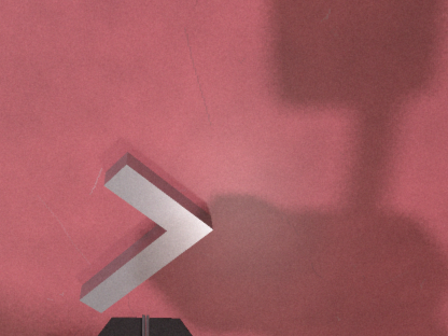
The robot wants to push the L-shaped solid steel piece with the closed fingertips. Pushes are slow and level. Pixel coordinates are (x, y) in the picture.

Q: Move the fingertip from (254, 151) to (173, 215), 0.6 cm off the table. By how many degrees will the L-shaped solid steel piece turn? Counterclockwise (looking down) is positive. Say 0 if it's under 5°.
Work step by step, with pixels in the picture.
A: In the picture, it goes mostly left.
The center of mass is at (143, 239).
The push's line passes through the center of mass.
Pushing left, through the center of mass, slides it with almost no turn.
Answer: 0
